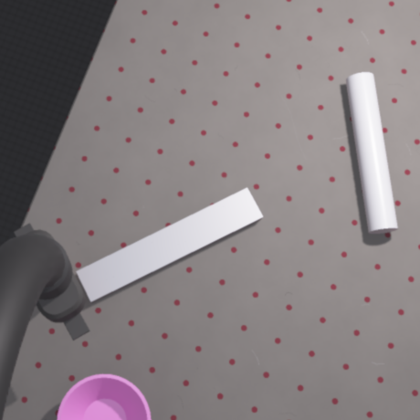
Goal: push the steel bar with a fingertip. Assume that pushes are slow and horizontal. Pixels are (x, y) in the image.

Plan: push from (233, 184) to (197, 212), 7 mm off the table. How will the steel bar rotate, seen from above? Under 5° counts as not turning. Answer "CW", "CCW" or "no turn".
no turn
